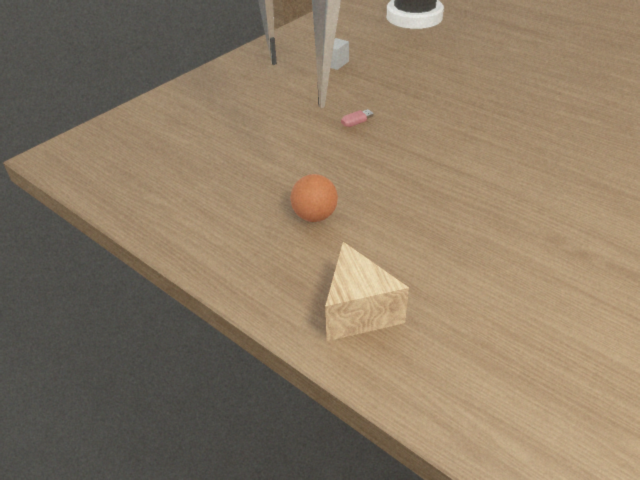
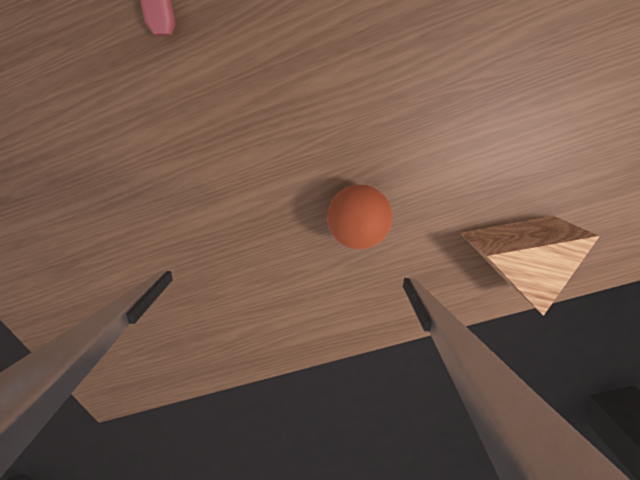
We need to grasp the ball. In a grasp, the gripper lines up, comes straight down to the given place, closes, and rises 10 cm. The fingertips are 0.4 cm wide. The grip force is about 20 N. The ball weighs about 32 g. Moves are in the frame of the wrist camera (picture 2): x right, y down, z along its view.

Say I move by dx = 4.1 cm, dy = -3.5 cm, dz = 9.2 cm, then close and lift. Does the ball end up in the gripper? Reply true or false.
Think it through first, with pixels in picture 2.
Open fingertips: (295, 209) and (424, 214)
Their height above the table: 2.7 cm
Way in: clear.
The fingers overlap it by 1.9 cm from their tips.
Width at the pads: 4.4 cm
Once gripped, the pads press on it about 15° from head-on.
Weight: about 32 g
Center of mass: (359, 217), 0.5 cm horizontally from the middle of where it's gripped
The pads can hold that.
Answer: true
